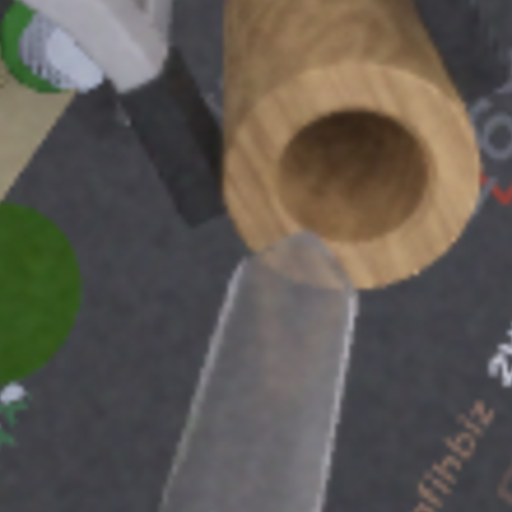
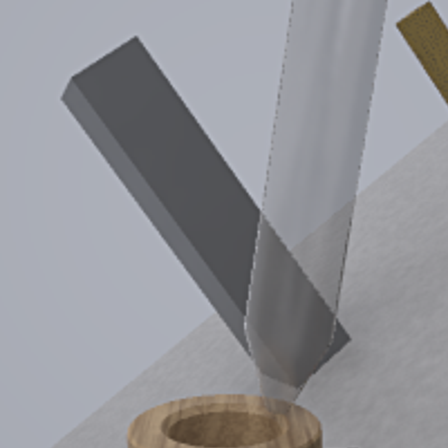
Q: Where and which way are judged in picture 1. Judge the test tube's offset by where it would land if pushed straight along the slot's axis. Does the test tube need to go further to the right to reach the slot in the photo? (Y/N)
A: Y

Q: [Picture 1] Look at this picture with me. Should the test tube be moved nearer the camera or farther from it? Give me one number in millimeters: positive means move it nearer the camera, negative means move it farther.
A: +6.6 mm

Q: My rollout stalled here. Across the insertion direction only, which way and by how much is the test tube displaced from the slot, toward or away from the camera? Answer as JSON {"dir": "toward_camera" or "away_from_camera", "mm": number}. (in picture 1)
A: {"dir": "away_from_camera", "mm": 6.6}

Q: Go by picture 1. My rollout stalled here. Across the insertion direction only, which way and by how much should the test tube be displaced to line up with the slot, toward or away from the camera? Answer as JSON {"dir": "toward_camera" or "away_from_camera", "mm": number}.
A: {"dir": "toward_camera", "mm": 6.6}

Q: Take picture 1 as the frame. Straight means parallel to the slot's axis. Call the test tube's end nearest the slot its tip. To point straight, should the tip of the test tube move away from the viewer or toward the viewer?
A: toward

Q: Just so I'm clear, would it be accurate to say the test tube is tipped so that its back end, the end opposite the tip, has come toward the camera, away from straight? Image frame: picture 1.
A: Yes

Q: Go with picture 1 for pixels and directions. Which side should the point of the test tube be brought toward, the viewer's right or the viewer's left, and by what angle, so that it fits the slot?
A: The viewer's left, 9°

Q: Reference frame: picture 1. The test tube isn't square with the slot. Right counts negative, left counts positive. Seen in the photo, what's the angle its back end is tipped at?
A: 9°

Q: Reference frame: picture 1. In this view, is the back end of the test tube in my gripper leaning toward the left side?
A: Yes
